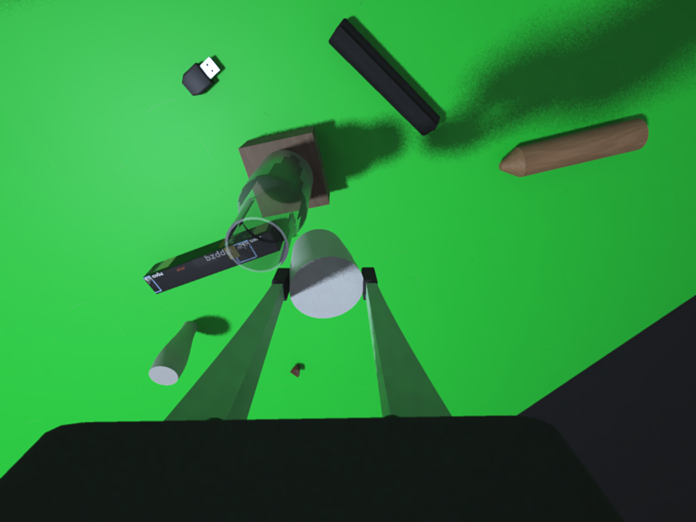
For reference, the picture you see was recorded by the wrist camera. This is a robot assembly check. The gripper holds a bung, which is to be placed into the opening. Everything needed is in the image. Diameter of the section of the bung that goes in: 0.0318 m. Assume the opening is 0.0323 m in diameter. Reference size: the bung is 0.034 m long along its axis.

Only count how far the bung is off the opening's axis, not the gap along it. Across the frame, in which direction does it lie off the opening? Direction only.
right

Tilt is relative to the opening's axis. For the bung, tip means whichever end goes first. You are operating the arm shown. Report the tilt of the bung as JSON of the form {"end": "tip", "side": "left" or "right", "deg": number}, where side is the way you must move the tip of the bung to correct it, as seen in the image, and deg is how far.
{"end": "tip", "side": "right", "deg": 9}

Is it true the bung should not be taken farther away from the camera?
No

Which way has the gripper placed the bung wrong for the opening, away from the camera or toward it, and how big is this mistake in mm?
Toward the camera, 11.0 mm.
